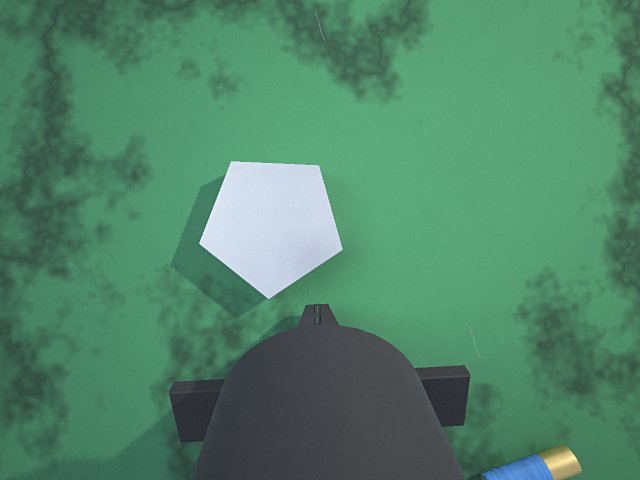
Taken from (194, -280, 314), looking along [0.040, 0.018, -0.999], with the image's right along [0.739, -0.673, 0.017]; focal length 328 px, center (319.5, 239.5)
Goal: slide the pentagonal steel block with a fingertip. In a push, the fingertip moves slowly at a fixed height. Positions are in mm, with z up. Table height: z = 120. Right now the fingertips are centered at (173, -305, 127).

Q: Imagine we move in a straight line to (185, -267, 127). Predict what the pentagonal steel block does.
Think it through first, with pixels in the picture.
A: The push goes from (317, 310) to (287, 247).
In the picture, it goes mostly up.
The center of mass is at (273, 224).
The push's line passes through the center of mass.
Pushing up, through the center of mass, slides it with almost no turn.
Answer: It slides along with almost no turn.
